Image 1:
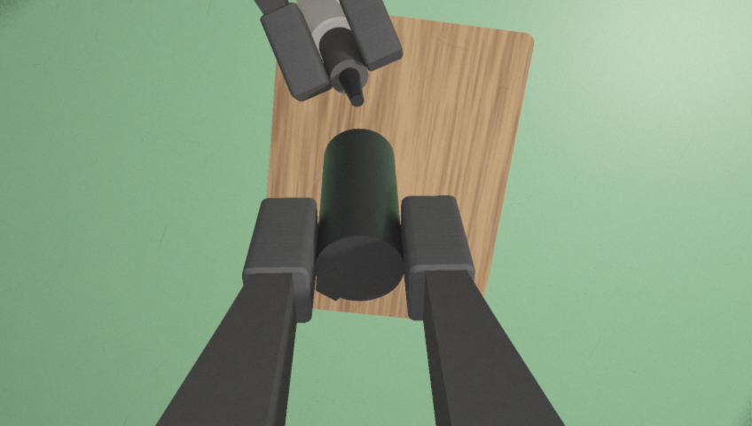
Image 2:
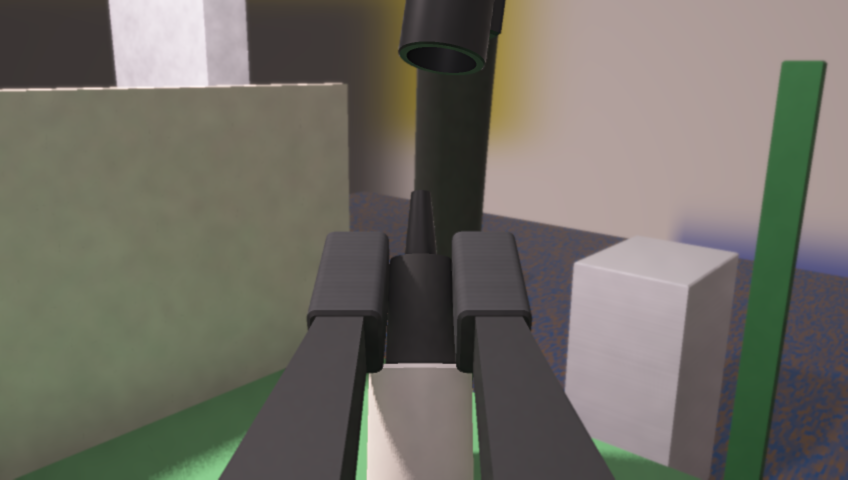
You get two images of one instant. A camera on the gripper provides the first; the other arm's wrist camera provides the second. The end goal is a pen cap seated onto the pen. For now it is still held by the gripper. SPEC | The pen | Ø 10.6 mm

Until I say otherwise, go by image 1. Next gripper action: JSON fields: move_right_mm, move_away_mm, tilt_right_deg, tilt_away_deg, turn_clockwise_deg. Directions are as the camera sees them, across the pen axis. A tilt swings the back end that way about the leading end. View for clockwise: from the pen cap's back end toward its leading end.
{"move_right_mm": 3.5, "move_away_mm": 1.5, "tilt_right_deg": 9, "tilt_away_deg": 7, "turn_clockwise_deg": 0}
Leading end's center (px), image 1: (359, 158)
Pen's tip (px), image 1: (357, 101)
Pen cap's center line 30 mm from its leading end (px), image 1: (359, 257)
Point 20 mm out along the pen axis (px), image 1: (375, 152)
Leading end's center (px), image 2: (441, 60)
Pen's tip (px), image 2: (420, 192)
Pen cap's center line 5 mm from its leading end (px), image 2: (445, 31)
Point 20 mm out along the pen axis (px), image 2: (421, 77)
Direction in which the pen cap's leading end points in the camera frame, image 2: [-0.14, 0.99, -0.08]
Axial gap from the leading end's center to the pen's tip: 22 mm
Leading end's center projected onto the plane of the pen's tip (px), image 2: (442, 189)
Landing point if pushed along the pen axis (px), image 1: (341, 100)
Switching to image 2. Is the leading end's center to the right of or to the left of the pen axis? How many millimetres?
Right, 3 mm
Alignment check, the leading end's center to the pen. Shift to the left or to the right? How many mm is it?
Left, 3 mm
